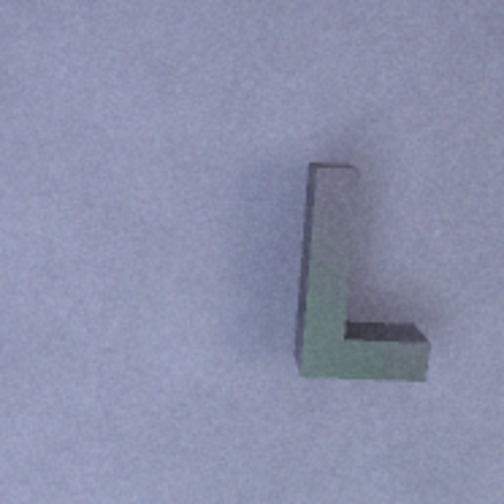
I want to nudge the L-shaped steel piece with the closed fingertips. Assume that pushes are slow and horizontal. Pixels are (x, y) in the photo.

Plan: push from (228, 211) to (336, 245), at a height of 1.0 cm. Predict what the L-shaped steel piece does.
It slides, and turns clockwise by about 30° (seen from above).
